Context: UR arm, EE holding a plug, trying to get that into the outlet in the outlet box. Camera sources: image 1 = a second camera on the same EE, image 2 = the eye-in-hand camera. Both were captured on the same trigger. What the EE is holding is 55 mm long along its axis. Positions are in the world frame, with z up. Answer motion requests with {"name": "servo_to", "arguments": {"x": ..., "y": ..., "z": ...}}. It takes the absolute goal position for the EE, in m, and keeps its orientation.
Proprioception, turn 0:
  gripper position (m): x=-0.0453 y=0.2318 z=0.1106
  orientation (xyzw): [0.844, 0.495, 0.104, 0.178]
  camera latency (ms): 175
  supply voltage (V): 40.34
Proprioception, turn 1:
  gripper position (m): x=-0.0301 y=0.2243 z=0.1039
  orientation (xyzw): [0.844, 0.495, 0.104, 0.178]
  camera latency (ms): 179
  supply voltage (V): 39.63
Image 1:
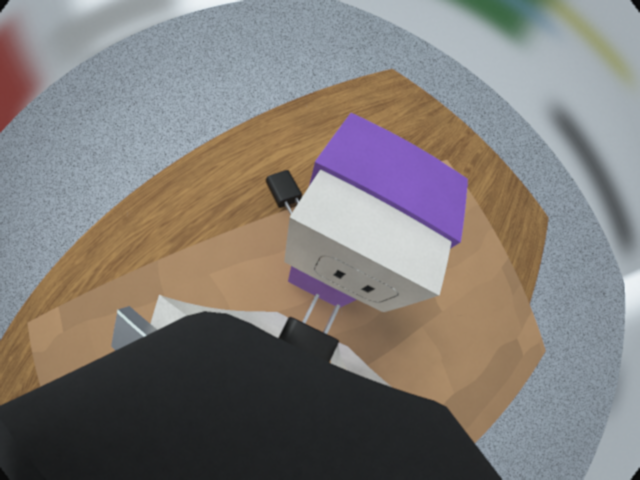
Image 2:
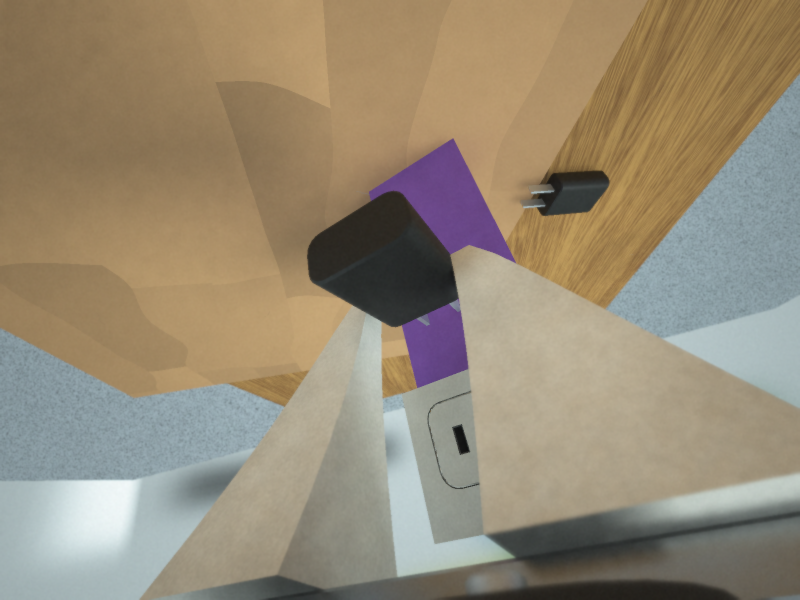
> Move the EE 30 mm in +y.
{"name": "servo_to", "arguments": {"x": -0.0301, "y": 0.2543, "z": 0.1039}}
